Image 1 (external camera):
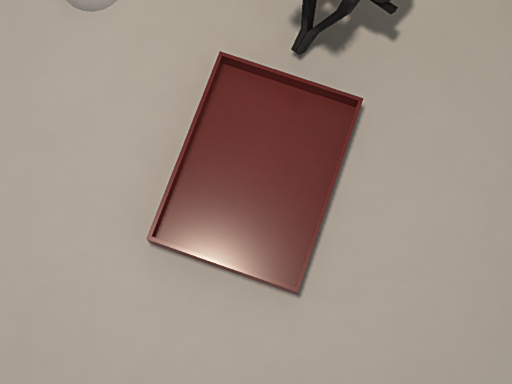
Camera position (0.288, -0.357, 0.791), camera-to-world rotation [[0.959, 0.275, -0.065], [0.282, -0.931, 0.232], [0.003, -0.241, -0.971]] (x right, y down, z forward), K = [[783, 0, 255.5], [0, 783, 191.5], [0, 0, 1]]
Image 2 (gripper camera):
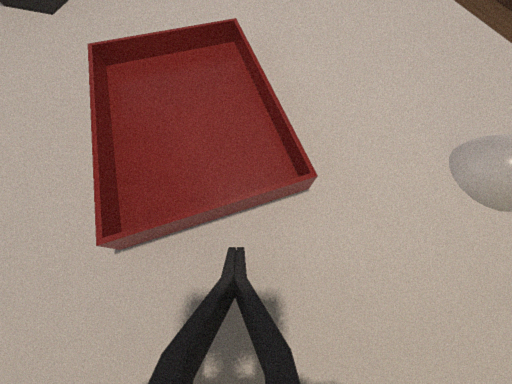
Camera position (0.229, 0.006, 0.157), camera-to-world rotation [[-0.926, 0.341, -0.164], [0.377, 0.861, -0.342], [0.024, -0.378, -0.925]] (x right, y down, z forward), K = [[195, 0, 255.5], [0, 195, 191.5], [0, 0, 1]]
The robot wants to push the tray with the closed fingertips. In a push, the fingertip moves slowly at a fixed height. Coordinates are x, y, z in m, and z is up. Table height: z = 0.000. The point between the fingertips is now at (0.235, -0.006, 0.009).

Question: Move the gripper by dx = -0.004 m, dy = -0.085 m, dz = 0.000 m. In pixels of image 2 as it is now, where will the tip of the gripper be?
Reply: (207, 161)

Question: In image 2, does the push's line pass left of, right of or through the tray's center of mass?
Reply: Through it

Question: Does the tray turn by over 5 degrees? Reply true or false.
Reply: false
